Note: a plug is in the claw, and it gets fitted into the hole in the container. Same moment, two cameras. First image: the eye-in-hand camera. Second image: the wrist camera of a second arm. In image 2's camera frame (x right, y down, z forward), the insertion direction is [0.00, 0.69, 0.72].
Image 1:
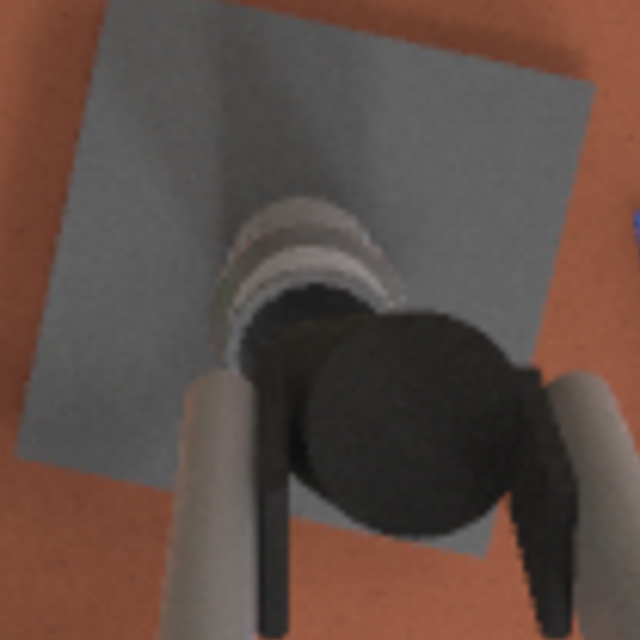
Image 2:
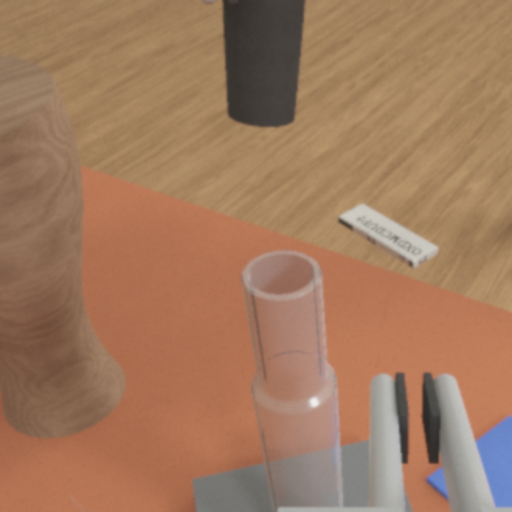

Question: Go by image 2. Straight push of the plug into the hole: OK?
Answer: Not yet. Tilt the plug's tail end 7.9 degrees to the left and 7.4 degrees toward the viewer, pivoting on its leading end. Move the plug 1 mm toward the viewer. Then slide it straight in.
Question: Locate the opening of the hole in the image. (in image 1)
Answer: [314, 360]
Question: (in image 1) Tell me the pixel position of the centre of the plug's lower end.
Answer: [323, 398]
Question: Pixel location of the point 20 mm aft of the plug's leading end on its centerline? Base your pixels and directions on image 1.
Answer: [376, 413]
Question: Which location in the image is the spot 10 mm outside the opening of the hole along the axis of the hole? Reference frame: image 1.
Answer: [316, 372]
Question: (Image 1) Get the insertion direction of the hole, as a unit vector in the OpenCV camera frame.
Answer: [0.00, -0.12, 0.99]
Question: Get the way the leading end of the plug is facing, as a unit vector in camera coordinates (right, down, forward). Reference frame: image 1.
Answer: [-0.17, -0.04, 0.98]
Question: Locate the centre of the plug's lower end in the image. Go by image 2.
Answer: [261, 115]
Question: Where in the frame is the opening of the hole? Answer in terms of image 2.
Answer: [281, 273]
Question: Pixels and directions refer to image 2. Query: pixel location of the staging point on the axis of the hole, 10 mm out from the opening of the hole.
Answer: [277, 237]
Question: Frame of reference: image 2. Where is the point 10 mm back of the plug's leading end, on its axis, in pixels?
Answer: [262, 61]
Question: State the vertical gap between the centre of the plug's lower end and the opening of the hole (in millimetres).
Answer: 38 mm
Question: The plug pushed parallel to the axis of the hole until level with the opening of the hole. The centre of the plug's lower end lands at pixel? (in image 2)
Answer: [279, 270]
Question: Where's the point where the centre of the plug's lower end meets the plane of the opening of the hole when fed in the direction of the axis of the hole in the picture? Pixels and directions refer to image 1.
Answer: [315, 347]
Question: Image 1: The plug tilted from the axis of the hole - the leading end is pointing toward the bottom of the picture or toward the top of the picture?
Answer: Down
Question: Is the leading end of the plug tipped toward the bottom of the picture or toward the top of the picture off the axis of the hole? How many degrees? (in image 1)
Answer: Down, 4.4 degrees
